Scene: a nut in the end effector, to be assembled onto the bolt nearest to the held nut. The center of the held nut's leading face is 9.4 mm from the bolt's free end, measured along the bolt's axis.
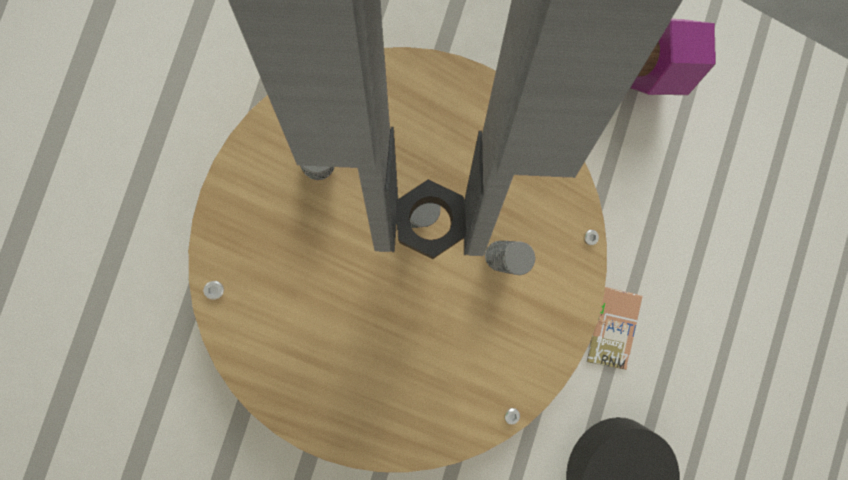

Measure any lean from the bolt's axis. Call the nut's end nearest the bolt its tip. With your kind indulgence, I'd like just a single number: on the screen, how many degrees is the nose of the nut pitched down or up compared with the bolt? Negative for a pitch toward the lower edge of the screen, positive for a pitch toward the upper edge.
-8°

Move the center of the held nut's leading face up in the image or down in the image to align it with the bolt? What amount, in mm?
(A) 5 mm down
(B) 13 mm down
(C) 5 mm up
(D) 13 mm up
C

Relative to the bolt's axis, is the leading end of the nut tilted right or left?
Right

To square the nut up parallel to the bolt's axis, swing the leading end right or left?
Left

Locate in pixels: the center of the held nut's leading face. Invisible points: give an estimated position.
[430, 223]

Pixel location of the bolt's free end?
[423, 209]

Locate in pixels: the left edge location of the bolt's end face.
[406, 208]

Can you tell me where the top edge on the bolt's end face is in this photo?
[423, 191]

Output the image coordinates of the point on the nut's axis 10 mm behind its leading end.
[430, 217]

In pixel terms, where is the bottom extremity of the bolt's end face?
[423, 226]

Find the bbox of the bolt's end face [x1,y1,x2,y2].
[406, 191, 440, 226]

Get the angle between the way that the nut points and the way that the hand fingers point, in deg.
19

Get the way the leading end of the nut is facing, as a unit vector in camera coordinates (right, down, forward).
[-0.01, 0.11, 0.99]

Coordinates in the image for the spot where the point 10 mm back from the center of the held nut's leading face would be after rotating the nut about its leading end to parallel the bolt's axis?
[438, 222]

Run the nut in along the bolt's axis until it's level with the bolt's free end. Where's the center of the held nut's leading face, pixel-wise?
[423, 223]
